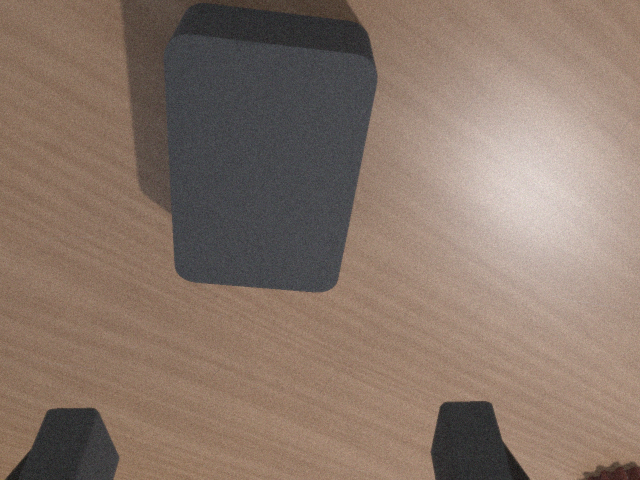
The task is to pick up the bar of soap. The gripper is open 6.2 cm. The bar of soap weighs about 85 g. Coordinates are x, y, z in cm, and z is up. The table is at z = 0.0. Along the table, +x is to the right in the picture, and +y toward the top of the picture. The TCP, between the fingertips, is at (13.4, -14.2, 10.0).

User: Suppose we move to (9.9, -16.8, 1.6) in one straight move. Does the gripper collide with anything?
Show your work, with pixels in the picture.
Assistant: Path of the gripper's tip: (272, 431) to (186, 249)
Height above the table: 10.0 cm to 1.6 cm
After 8.6 cm, a finger hits the bar of soap at (293, 278).
Answer: Yes

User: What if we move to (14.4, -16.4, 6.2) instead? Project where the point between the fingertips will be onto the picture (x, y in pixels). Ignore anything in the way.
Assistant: (321, 348)

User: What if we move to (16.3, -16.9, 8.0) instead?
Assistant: (401, 419)

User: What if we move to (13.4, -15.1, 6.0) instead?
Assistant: (282, 310)
